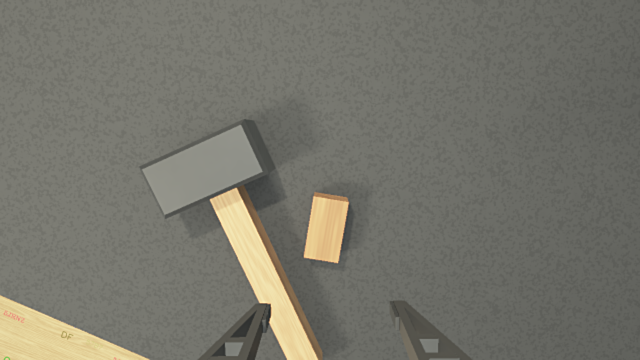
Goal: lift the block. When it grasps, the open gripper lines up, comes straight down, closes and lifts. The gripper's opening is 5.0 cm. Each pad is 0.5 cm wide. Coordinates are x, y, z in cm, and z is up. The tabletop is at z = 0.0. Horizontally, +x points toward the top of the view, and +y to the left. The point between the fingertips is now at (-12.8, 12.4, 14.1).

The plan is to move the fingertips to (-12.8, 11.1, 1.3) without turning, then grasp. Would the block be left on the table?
Yes
